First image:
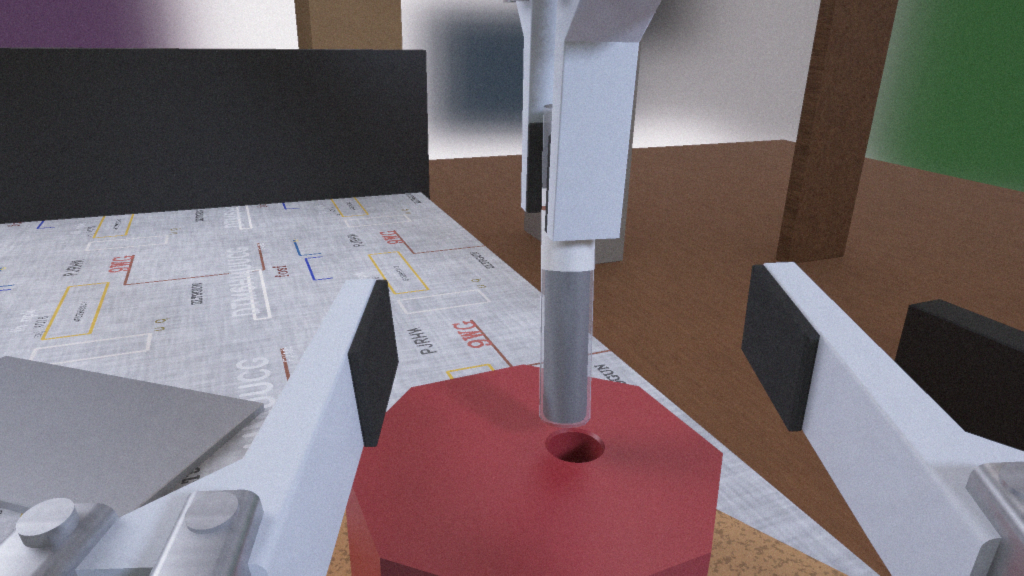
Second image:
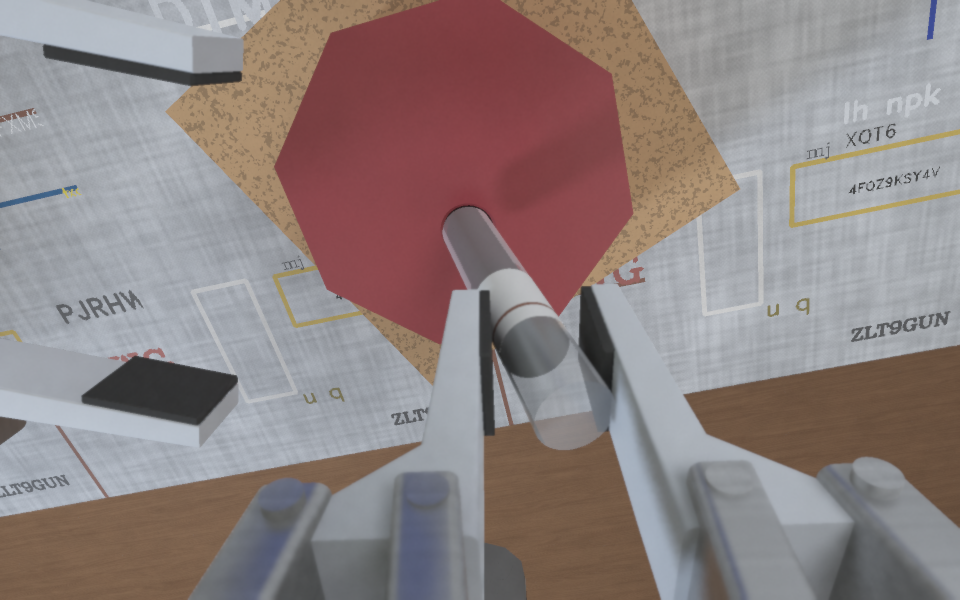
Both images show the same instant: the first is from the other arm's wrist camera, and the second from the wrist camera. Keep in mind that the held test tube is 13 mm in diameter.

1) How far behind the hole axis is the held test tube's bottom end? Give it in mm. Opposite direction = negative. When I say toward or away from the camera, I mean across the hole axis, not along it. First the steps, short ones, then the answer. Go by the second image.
The second image: tip at x=466, y=229, hole at x=468, y=230
The first image: tip at x=564, y=420, hole at x=574, y=444
Let g be the gap along the axis, d the offset away from the second image's camera, and s the offset to the right in the second image
s ≈ -0.6 mm
In the second image it looks -0.3 mm out along the axis: 0.35 g + 0.94 d + 0.01 s = -0.3
In the first image it looks 5.9 mm out along the axis: 0.82 g + 0.13 d + 0.55 s = 5.9
Solving: g = 8.1 mm, d = -3.3 mm
Answer: -3.3
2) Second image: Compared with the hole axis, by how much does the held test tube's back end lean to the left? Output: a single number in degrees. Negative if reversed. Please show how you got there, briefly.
Tip at x=466, y=229
50 mm back along its center line: x=521, y=324
If it were straight, that would be at x=460, y=321
The difference has a component of 61.7 px to the right
At about 5.3 px/mm, that's 61.7 / 5.3 = 11.6 mm
Its back end leans asin(11.6 / 50) = 13° that way, so its tip points to the left
Answer: -13
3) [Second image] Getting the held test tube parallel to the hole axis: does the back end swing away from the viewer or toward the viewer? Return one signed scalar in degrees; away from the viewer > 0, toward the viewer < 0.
-1
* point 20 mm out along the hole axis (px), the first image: x=579, y=377
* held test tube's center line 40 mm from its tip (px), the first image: x=567, y=263
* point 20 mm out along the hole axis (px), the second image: x=467, y=258
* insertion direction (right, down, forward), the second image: [-0.01, -0.46, 0.89]
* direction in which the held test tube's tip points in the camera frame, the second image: [-0.24, -0.47, 0.85]
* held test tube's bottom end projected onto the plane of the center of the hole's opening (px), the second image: x=466, y=219
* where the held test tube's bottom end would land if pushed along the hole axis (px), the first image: x=563, y=446
